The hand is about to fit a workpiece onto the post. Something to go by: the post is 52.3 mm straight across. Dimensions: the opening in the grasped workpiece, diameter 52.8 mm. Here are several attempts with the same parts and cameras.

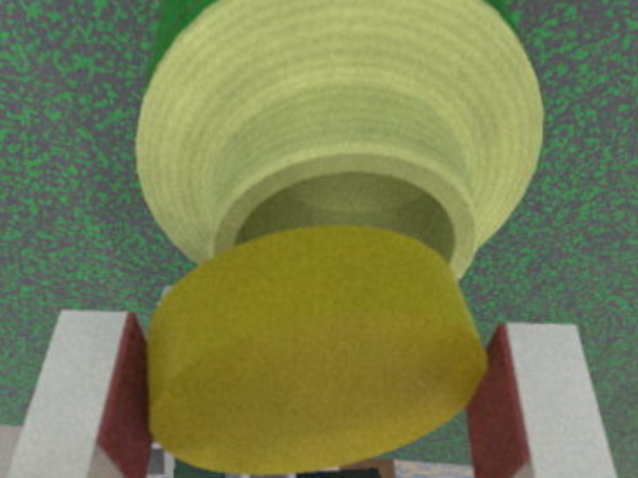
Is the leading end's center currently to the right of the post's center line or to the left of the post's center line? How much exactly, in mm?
Left, 8.0 mm
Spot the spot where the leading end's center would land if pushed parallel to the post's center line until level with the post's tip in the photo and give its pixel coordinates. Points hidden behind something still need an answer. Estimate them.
(302, 268)
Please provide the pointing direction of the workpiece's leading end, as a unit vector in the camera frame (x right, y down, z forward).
[-0.16, -0.84, 0.52]

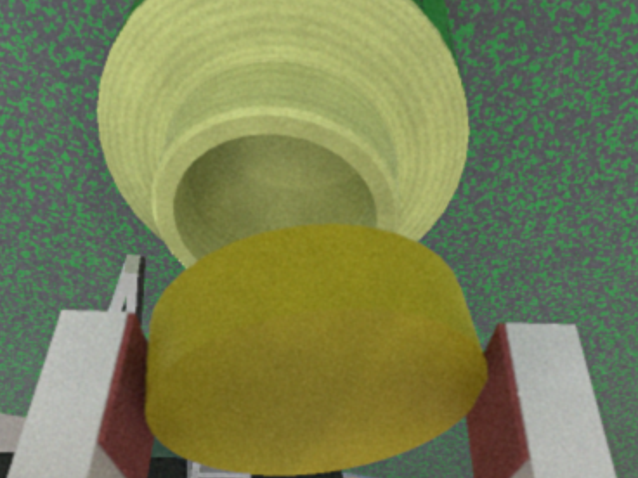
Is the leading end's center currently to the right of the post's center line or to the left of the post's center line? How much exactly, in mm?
Right, 8.1 mm
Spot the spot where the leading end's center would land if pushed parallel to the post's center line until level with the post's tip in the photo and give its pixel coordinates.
(312, 232)
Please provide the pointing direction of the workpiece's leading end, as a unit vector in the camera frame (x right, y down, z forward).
[-0.10, -0.84, 0.54]

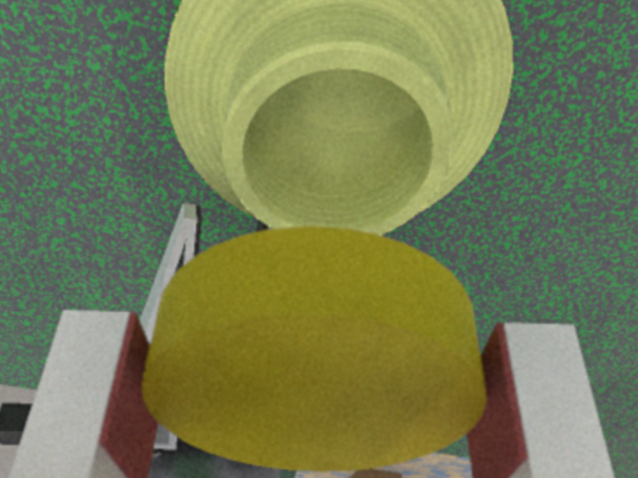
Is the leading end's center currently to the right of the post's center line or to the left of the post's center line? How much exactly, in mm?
Left, 4.8 mm
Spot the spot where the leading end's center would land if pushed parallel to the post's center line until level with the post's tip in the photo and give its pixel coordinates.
(315, 173)
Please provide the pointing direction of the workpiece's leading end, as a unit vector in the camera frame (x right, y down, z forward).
[0.04, -0.85, 0.52]

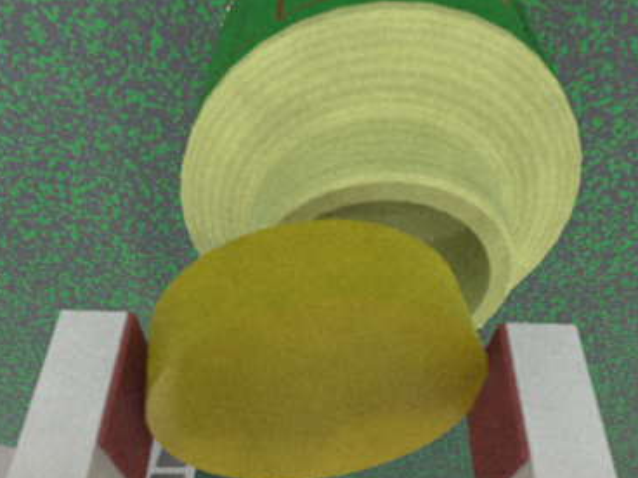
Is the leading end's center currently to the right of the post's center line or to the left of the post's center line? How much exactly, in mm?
Left, 13.4 mm
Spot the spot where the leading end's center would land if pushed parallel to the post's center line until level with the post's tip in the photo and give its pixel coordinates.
(308, 287)
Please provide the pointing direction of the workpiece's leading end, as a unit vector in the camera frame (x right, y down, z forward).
[-0.13, -0.81, 0.58]

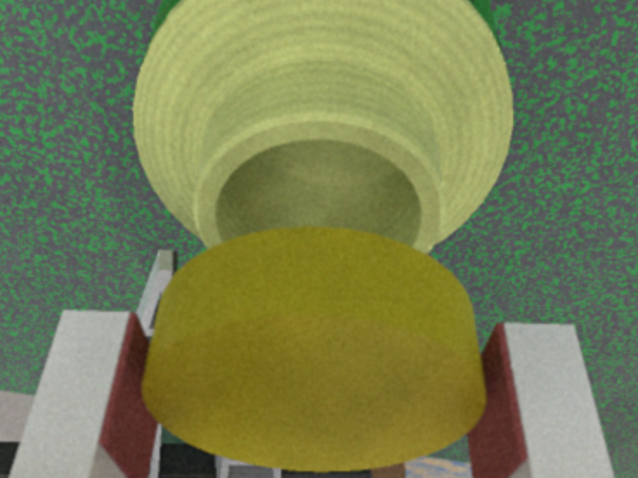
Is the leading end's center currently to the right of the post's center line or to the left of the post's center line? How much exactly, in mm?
0.0 mm
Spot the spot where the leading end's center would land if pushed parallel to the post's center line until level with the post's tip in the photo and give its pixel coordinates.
(317, 226)
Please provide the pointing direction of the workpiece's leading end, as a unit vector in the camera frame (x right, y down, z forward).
[0.04, -0.85, 0.52]

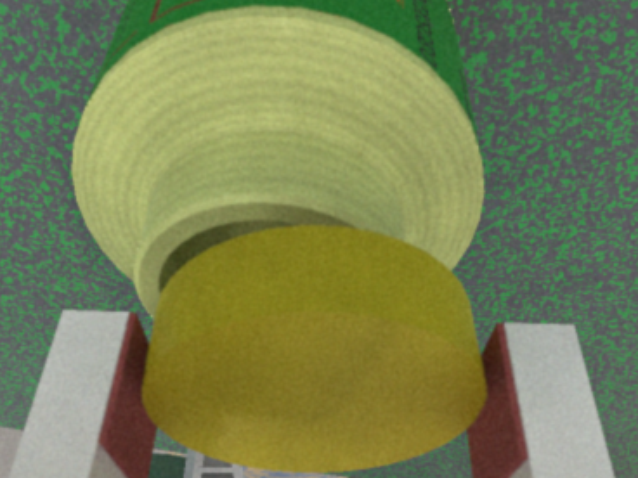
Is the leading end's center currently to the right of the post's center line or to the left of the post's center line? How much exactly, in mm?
Right, 8.0 mm
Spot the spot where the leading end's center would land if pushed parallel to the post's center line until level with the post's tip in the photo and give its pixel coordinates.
(313, 302)
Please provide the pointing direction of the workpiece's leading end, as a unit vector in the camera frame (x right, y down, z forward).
[0.01, -0.85, 0.53]

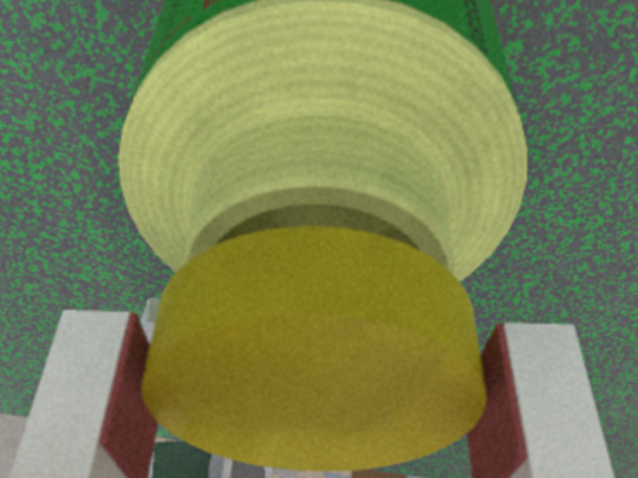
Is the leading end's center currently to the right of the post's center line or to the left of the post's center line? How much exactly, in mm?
0.0 mm
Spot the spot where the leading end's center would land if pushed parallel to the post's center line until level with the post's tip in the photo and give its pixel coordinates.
(315, 286)
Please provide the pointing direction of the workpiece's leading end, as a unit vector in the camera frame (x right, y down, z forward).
[0.04, -0.85, 0.52]

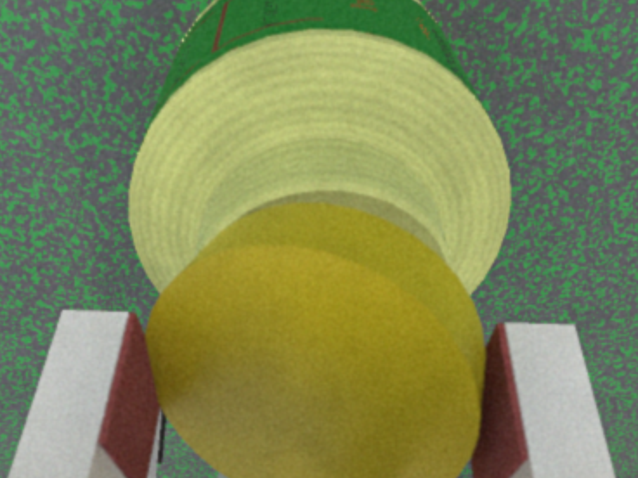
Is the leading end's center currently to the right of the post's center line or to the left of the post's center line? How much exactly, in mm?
0.0 mm
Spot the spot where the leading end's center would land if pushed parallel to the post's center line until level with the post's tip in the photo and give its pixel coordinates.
(322, 302)
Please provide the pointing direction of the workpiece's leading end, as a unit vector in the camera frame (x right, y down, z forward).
[0.31, -0.59, 0.75]
